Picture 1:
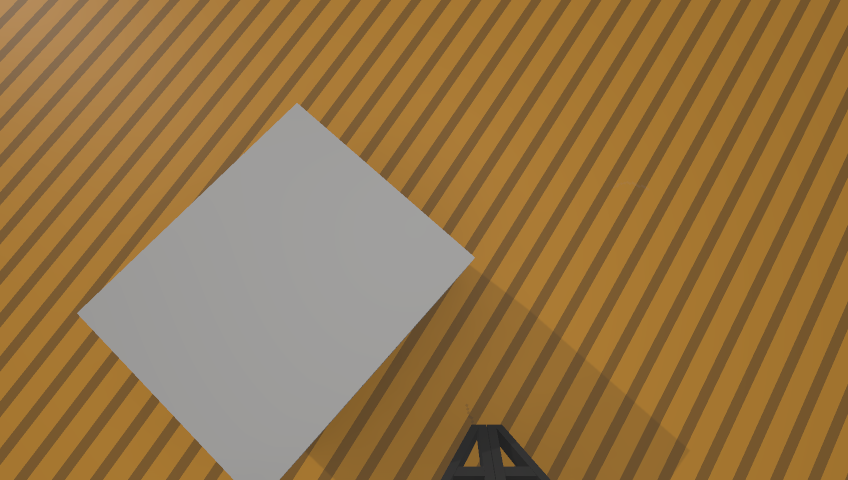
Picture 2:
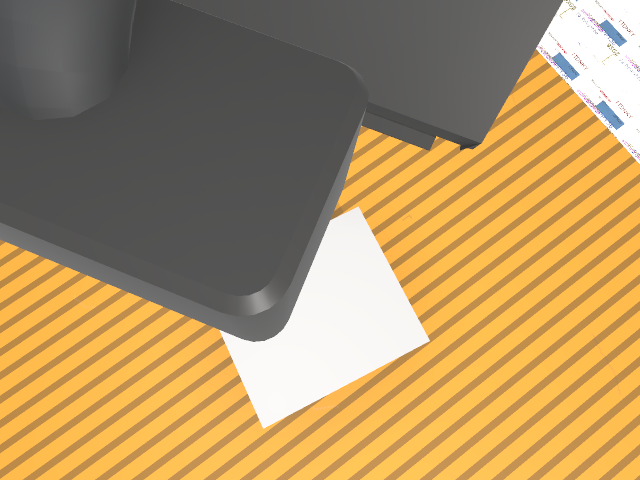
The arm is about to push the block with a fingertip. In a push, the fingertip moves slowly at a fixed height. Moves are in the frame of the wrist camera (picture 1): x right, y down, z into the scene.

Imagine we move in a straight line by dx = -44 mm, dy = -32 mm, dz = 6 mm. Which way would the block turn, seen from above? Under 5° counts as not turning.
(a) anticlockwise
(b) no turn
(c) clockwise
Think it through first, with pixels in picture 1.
The push goes from [486, 430] to [326, 308].
In picture 1, it goes mostly left.
The center of mass is at [301, 290]. Projected to the push's height, it's at [305, 291].
The push's line passes through the center of mass.
Pushing left, through the center of mass, slides it with almost no turn.
Answer: b

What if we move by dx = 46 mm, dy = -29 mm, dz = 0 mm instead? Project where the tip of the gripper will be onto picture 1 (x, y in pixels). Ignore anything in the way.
[657, 321]

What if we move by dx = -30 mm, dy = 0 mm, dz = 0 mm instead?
[372, 430]
